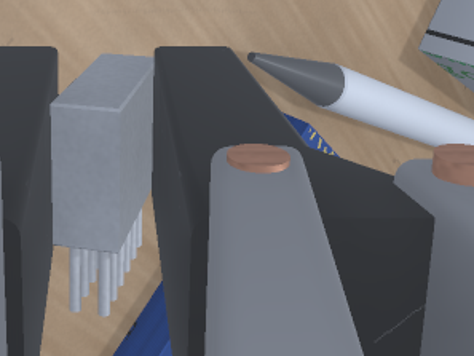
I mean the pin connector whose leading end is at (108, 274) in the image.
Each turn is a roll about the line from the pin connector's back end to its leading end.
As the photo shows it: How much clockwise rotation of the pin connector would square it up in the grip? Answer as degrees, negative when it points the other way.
-14
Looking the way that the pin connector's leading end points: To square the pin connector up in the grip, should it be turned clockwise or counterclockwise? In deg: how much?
14° counterclockwise
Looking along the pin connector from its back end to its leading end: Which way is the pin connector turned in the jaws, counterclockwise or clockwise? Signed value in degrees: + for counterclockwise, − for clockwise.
-14
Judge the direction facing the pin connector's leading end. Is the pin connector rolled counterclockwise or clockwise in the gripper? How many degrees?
14° counterclockwise
